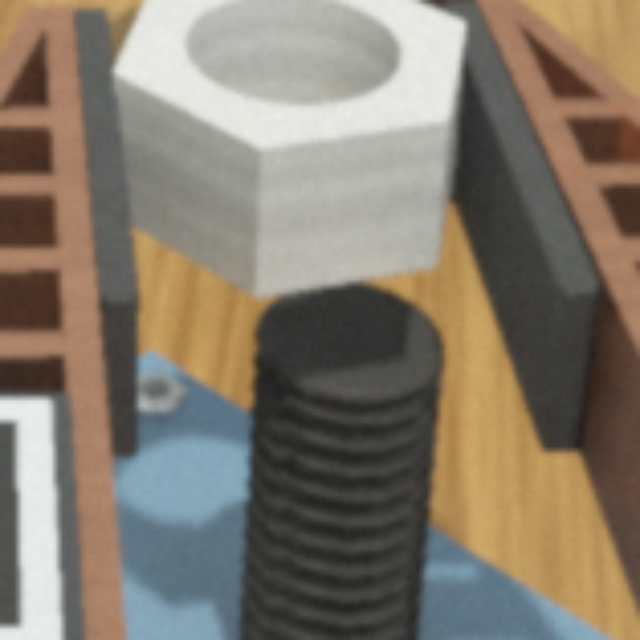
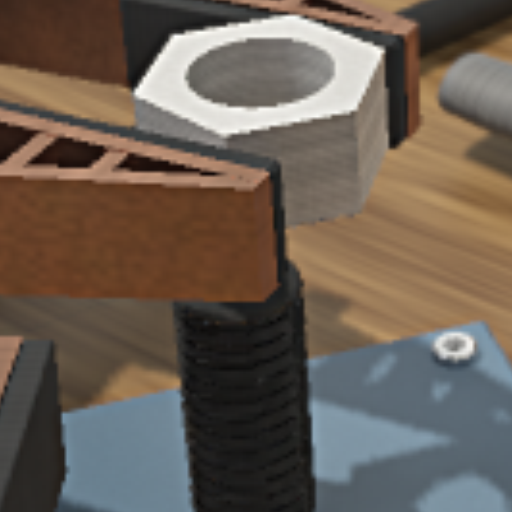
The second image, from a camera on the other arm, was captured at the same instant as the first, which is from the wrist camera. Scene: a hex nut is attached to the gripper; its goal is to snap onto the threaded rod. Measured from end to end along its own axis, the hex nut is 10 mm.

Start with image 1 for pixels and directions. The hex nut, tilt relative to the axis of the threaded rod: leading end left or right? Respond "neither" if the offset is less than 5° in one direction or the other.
neither
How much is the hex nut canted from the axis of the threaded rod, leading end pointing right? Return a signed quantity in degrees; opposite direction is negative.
1
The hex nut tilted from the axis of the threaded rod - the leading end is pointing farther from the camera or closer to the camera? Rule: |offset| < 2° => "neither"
neither
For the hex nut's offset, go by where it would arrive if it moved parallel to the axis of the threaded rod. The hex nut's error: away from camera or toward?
Away from the camera.
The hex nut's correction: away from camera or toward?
Toward the camera.
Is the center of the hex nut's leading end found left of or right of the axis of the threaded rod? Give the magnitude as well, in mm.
Left, 4.4 mm
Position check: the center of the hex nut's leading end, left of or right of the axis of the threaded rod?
Left
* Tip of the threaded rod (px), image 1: [350, 333]
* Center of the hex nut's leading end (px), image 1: [286, 191]
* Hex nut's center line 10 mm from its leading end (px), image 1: [292, 49]
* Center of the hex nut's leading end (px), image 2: [268, 173]
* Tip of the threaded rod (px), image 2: [236, 279]
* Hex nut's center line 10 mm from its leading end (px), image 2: [260, 73]
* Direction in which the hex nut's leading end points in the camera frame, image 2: [0.03, 0.89, 0.46]
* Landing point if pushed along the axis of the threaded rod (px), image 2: [274, 258]
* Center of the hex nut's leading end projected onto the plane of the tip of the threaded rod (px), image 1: [279, 317]
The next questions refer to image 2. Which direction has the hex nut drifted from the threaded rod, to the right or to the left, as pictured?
It has drifted to the right.
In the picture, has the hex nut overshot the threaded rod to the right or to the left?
It has overshot to the right.
